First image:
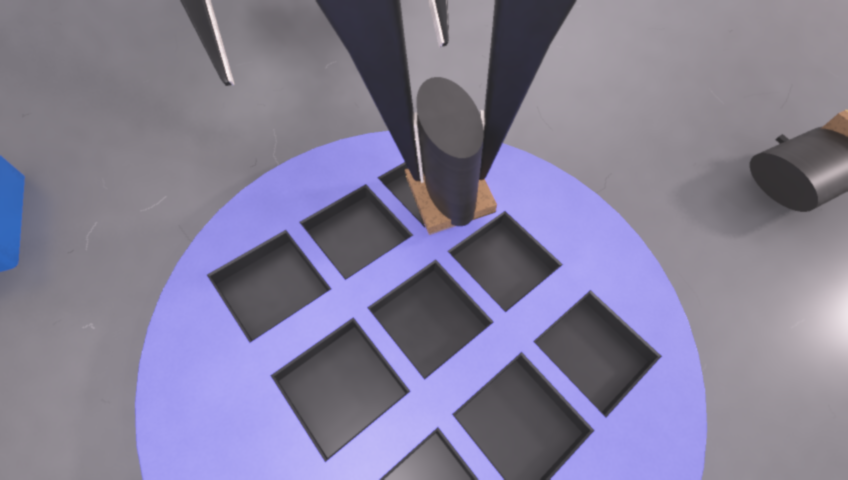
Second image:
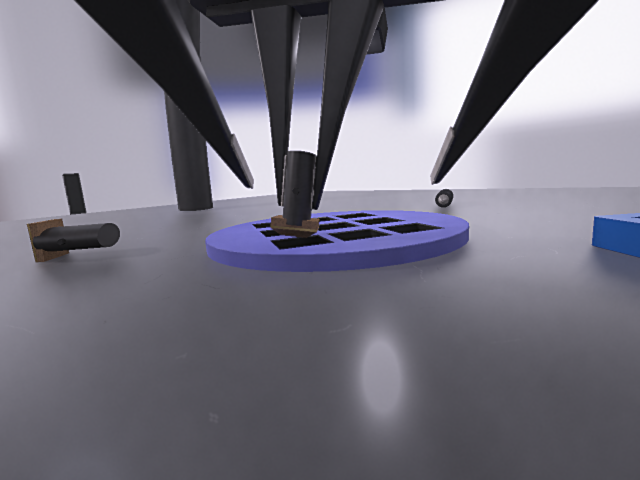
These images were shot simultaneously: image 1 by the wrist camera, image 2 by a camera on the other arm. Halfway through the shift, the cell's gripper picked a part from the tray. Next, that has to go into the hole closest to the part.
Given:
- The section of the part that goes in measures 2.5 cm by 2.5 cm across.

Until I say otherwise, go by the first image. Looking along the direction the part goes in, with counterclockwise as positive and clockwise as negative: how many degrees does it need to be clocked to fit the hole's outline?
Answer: 20°

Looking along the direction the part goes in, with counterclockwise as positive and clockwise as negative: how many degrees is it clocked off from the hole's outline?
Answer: -20°

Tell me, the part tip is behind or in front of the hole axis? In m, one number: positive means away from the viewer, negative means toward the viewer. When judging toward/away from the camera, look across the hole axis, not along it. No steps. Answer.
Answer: -0.0081

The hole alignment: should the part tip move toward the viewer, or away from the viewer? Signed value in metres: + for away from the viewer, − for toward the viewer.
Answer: 0.0081

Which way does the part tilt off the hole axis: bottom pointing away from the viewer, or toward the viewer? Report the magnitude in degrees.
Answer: away, 7 degrees

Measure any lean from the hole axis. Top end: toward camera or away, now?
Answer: toward

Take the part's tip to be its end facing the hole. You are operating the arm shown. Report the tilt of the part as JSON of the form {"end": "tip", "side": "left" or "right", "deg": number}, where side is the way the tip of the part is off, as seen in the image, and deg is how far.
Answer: {"end": "tip", "side": "right", "deg": 6}

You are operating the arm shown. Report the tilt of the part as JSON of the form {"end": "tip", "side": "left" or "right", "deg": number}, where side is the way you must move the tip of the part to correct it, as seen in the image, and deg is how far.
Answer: {"end": "tip", "side": "left", "deg": 6}

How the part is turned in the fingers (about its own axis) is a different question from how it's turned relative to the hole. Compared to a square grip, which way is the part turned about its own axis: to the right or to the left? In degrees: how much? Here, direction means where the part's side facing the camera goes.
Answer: right, 20 degrees

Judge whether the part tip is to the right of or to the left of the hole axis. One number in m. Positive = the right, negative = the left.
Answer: 0.0085

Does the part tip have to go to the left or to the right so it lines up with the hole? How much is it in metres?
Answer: left, 0.0085 m
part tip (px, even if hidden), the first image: [450, 201]
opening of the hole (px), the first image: [429, 183]
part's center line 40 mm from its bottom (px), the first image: [449, 128]
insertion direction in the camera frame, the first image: [-0.06, 0.51, 0.86]
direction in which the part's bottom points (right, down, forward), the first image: [0.06, 0.41, 0.91]
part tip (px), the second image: [295, 235]
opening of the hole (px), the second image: [300, 241]
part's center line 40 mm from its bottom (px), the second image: [301, 164]
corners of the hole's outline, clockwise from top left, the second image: [270, 240], [317, 234], [333, 242], [280, 249]
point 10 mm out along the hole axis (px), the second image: [299, 223]
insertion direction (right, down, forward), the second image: [0.07, 0.98, 0.19]
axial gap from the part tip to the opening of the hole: 0.0017 m
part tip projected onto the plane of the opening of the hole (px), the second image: [295, 238]
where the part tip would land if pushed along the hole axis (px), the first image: [449, 203]
